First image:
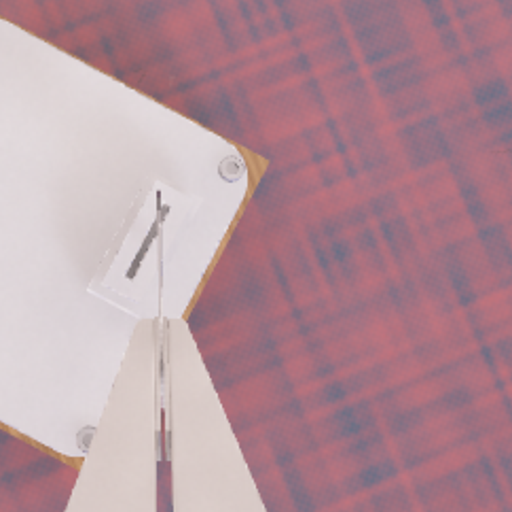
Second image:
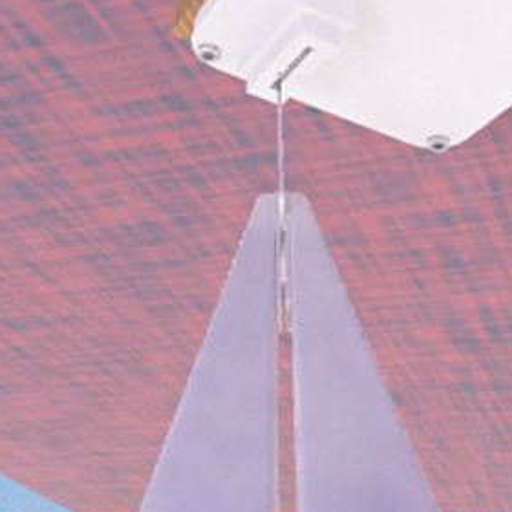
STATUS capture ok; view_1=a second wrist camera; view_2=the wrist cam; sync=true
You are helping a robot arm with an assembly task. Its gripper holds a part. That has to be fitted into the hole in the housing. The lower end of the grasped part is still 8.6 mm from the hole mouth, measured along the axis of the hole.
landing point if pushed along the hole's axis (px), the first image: (155, 232)
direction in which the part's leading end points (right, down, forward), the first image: [0.02, -0.43, 0.90]
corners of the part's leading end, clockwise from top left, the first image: (156, 189), (160, 189), (162, 265), (158, 265)

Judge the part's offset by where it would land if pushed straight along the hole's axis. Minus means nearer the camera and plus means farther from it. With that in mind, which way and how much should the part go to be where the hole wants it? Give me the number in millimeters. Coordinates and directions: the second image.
-2 mm

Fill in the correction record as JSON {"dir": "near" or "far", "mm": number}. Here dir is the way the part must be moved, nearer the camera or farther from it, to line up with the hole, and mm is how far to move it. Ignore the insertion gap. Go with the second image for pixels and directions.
{"dir": "near", "mm": 2}
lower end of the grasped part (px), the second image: (280, 108)
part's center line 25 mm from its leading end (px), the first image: (160, 286)

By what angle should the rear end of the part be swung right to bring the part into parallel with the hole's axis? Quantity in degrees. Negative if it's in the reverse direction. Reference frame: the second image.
-3

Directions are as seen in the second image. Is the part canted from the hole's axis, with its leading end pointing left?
yes
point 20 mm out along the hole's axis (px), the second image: (282, 150)
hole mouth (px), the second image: (290, 69)
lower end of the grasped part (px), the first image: (159, 228)

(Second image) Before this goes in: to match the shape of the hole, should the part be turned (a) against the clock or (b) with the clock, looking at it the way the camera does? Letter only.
b

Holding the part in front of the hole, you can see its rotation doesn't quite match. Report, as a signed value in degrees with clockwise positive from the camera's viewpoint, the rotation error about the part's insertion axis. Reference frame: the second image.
-31 degrees
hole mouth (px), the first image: (148, 241)
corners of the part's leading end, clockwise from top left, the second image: (276, 71), (281, 71), (283, 143), (279, 144)
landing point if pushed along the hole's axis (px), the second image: (283, 74)
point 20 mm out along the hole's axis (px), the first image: (157, 231)
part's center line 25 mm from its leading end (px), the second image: (281, 164)

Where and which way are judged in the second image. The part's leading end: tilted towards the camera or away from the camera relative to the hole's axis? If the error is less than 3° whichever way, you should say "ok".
away

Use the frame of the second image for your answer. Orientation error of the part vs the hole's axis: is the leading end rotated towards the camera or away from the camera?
away

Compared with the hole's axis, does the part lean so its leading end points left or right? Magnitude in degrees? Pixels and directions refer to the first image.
4° right

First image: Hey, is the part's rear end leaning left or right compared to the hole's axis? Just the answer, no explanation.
left
